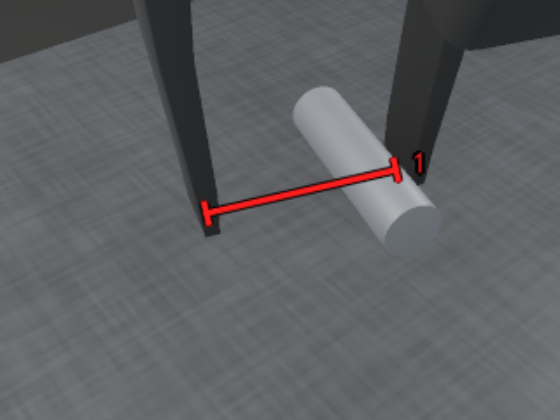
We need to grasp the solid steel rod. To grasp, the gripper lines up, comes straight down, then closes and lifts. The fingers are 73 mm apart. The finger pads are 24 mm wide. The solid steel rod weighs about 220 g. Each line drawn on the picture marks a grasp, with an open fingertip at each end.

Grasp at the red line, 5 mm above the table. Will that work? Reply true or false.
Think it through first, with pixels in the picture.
Open fingertips: (206, 213) and (395, 169)
Way in: clear.
The fingers overlap it by 17 mm from their tips.
Width at the pads: 20 mm
Once gripped, the pads press on it head-on.
Weight: about 220 g
Center of mass: (360, 164), 0 mm horizontally from the middle of where it's gripped
The pads can hold that.
Answer: true
